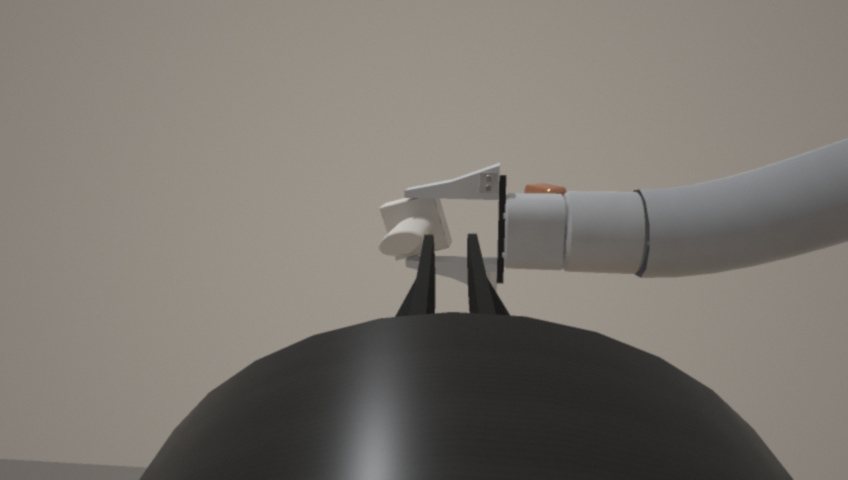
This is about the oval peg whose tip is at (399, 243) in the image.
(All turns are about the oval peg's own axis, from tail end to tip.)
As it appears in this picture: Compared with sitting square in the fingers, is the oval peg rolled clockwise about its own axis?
no
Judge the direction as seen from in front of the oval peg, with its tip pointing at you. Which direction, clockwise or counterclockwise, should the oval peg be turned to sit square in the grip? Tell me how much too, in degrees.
16° clockwise
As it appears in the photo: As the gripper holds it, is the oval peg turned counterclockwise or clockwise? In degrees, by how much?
16° counterclockwise
